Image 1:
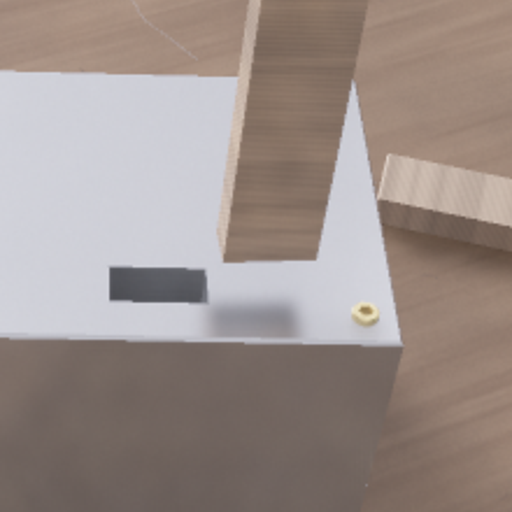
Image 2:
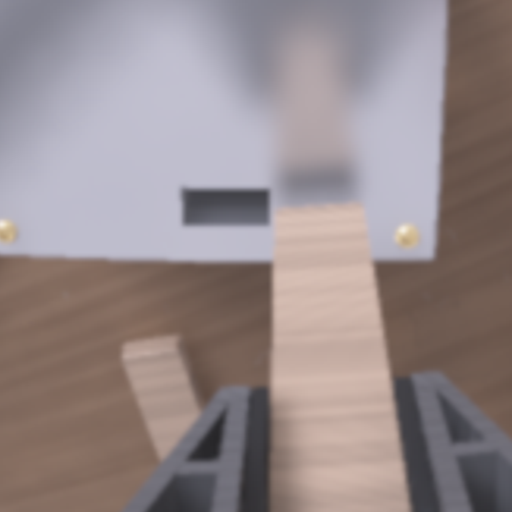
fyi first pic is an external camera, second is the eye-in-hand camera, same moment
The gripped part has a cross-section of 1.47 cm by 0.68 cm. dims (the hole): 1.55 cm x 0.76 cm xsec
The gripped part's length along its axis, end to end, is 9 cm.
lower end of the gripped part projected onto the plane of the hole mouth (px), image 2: (318, 201)
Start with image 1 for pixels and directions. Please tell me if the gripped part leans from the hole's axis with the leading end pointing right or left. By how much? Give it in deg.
0.0°
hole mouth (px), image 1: (158, 284)
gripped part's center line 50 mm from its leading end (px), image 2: (332, 402)
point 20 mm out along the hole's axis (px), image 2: (219, 264)
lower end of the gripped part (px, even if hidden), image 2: (319, 222)
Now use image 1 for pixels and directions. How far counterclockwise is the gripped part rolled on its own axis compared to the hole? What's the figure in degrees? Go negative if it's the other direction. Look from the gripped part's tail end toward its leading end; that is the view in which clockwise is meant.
+4.2
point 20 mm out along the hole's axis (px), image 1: (168, 192)
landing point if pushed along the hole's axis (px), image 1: (260, 282)
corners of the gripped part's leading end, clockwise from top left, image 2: (277, 209), (359, 203), (361, 234), (280, 240)
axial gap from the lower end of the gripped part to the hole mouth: 7.6 mm
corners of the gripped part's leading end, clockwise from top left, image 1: (219, 236), (306, 233), (312, 260), (224, 262)
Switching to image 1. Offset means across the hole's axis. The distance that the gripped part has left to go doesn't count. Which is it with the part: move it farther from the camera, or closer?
Move it closer to the camera, 3.7 mm.
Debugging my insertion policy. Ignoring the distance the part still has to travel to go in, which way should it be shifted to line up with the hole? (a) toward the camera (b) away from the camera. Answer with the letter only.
a
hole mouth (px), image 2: (225, 207)
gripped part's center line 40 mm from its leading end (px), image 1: (300, 44)
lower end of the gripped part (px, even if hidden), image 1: (265, 248)
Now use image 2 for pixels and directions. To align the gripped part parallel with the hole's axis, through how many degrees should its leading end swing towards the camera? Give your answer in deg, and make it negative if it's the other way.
0.0
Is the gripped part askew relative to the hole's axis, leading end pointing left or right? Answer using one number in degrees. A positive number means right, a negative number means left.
0.0
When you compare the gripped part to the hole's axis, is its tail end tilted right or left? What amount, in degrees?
0.0°
